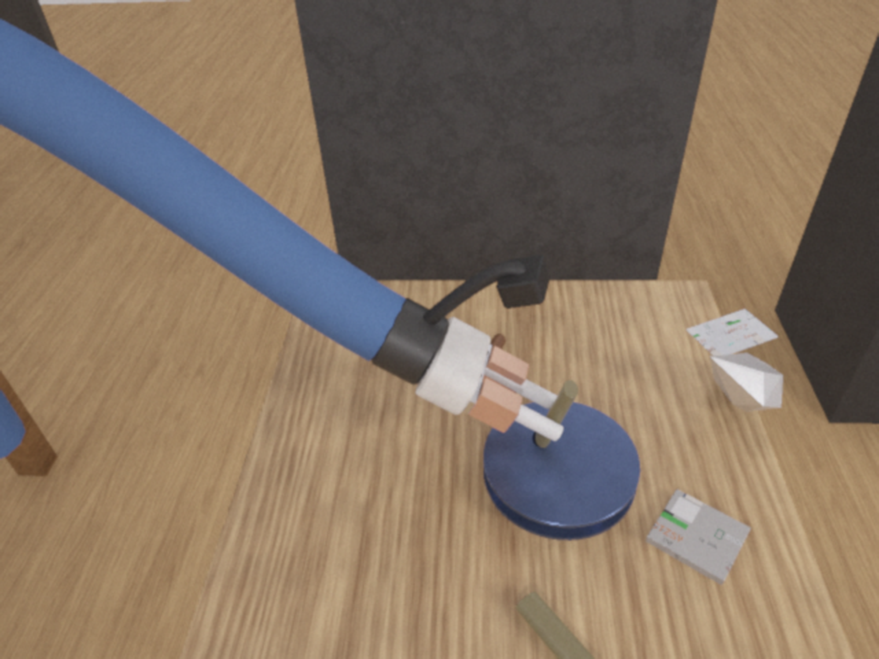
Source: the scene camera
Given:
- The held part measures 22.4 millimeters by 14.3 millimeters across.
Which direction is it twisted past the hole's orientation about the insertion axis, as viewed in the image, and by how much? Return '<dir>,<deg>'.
counterclockwise,10

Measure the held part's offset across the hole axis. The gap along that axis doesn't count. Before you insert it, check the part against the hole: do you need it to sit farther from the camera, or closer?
Farther

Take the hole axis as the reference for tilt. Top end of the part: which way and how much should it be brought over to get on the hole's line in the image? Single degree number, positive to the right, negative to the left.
-16°

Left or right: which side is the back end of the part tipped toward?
Right

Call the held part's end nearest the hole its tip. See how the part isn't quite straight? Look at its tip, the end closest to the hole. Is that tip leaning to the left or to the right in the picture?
Left
